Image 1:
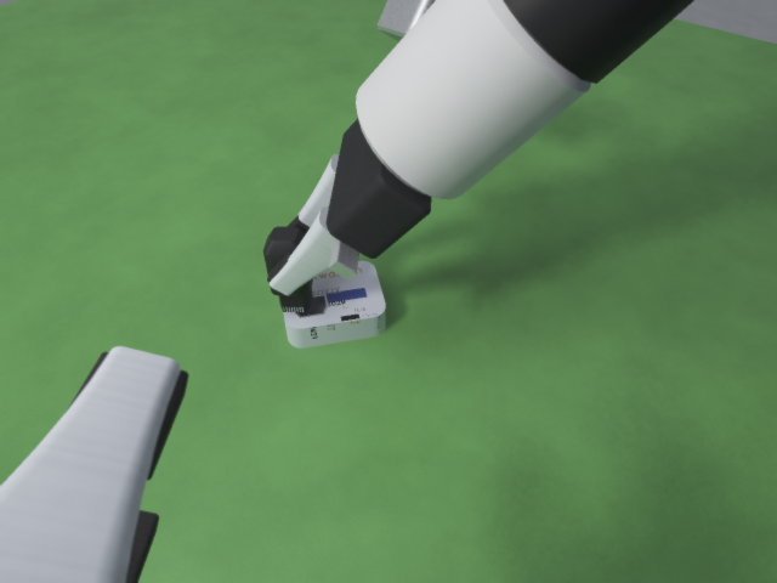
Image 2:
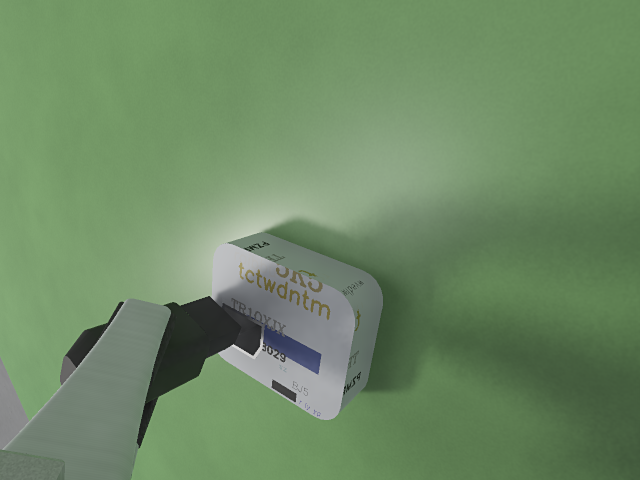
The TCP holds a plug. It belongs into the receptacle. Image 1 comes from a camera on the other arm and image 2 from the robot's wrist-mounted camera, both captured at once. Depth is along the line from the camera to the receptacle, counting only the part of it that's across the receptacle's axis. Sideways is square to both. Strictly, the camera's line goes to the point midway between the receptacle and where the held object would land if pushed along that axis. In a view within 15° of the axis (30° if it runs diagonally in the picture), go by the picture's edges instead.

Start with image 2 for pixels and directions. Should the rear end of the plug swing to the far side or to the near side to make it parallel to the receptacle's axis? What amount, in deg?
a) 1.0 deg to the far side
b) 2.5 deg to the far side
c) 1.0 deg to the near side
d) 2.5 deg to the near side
b

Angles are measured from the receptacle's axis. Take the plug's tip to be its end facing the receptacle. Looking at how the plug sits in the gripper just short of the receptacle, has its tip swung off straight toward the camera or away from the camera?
Its tip has swung 2.5° away from the camera.

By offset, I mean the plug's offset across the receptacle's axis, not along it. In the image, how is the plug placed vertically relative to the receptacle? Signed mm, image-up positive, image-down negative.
+5.4 mm

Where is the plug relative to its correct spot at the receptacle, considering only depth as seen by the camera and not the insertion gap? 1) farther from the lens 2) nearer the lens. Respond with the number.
1

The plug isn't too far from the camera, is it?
Yes, it is.

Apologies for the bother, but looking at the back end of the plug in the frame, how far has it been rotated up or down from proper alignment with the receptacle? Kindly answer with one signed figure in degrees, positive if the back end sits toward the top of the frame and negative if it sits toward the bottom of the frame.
+3.6°

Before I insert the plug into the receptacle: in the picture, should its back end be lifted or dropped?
Dropped

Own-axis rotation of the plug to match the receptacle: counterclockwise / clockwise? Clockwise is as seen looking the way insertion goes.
counterclockwise

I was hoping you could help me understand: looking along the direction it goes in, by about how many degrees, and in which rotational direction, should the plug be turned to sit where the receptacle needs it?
16.1° counterclockwise

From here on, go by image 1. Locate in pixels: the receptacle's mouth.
(310,306)

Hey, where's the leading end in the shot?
(296,304)

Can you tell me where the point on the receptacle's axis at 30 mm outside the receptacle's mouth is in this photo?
(305,265)

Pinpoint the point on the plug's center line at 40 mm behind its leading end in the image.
(286,244)

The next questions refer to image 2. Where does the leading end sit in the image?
(220,324)

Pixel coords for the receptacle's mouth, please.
(241,332)

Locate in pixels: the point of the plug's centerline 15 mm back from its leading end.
(182,340)

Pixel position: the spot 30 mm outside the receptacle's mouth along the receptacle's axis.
(160,377)

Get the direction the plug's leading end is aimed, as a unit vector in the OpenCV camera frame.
[0.57, -0.15, 0.80]

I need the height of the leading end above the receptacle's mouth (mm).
2.2 mm

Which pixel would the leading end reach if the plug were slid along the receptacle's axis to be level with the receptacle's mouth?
(225,321)

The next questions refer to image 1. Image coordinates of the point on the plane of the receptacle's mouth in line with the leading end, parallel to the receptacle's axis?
(296,307)

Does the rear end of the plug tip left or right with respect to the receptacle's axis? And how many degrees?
left, 0.7 deg

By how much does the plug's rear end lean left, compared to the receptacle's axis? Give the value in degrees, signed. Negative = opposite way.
0.7
